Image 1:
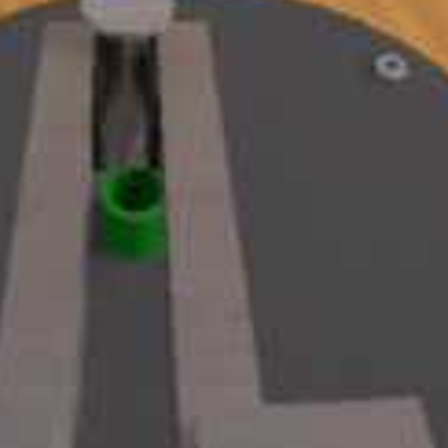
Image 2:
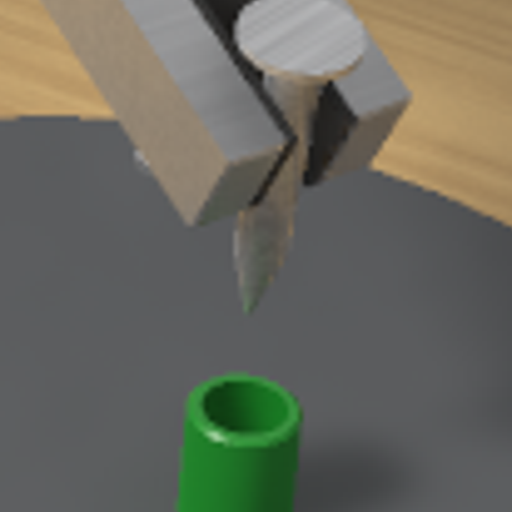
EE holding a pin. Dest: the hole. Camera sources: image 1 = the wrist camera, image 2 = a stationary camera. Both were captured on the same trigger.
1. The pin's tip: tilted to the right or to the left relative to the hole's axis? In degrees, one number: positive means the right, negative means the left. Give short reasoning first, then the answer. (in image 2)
Tip at (248, 311)
30 mm back along its center line: (296, 59)
If it were straight, that would be at (275, 38)
The difference has a component of 22.3 px to the right
At about 11.31 px/mm, that's 22.3 / 11.31 = 2.0 mm
Its rear end leans asin(2.0 / 30) = 4° that way, so its tip points to the left
Final answer: -4
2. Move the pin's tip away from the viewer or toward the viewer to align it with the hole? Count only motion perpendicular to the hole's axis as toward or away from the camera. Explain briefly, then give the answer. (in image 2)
Image 2: tip at (248, 311), hole at (244, 407)
Image 1: tip at (123, 174), hole at (135, 189)
Let g be the gap along the axis, d the offset away from image 2's camera, and s the offset to the right in image 2
s ≈ -0.6 mm
In image 2 it looks 8.8 mm out along the axis: 0.8 g + 0.6 d = 8.8
In image 1 it looks 2.2 mm out along the axis: 0.55 g - 0.64 d + 0.54 s = 2.2
Solving: g = 8.5 mm, d = 3.4 mm
Final answer: toward
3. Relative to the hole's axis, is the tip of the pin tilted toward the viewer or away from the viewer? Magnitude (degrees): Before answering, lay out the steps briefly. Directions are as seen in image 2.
Tip at (248, 311)
30 mm back along its center line: (296, 59)
If it were straight, that would be at (275, 38)
The difference has a component of 16.3 px toward the viewer
At about 6.09 px/mm, that's 16.3 / 6.09 = 2.7 mm
Its rear end leans asin(2.7 / 30) = 5° that way, so its tip points away from the viewer
Final answer: away, 5°
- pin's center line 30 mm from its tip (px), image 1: (127, 19)
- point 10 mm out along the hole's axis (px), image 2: (253, 320)
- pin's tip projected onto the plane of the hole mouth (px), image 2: (241, 385)
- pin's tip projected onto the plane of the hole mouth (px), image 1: (122, 205)
